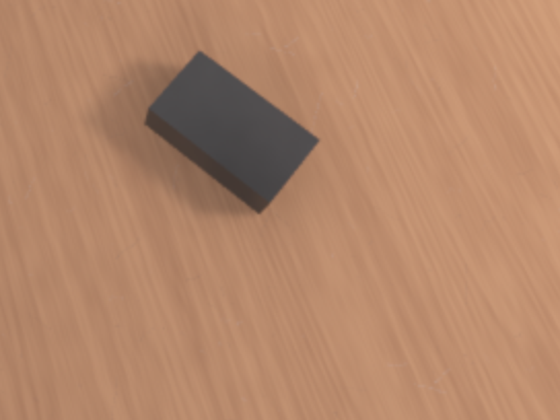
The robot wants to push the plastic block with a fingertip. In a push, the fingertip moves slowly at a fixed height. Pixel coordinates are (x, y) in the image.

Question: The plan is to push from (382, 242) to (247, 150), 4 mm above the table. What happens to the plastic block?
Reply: It slides along with almost no turn.
